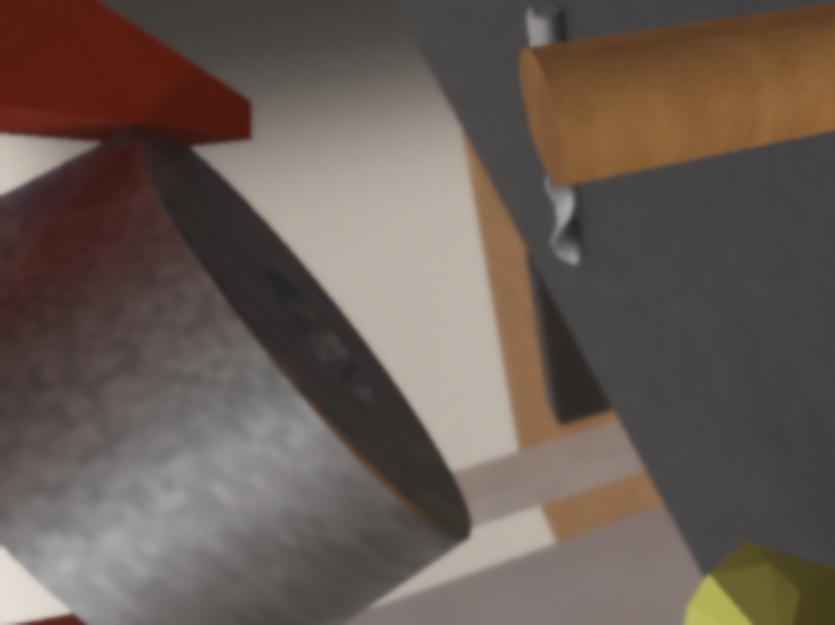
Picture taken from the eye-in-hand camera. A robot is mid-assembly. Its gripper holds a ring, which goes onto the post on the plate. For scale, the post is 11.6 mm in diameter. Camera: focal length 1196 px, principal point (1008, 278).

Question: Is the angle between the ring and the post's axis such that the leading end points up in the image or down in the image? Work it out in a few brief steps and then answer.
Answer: Leading end at (321, 336)
10 mm back along its center line: (192, 414)
If it were straight, that would be at (166, 374)
The difference has a component of 46.7 px down in the image
At about 13.78 px/mm, that's 46.7 / 13.78 = 3.4 mm
Its tail end leans asin(3.4 / 10) = 20° that way, so its leading end points up in the image
So: up

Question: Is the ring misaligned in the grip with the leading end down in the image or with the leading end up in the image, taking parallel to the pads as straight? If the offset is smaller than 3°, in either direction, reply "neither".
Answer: up

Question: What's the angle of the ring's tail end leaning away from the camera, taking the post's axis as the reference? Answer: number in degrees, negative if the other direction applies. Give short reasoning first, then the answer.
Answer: If it were straight, the ring would be seen about 90° from end-on
It's seen about 98° from end-on
Its tail end leans 98 - 90 = 8° farther from the camera, so its leading end points closer to the camera
So: 8
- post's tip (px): (541, 118)
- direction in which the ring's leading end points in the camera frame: [0.77, -0.56, 0.31]
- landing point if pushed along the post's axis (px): (582, 273)
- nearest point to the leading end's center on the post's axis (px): (270, 166)
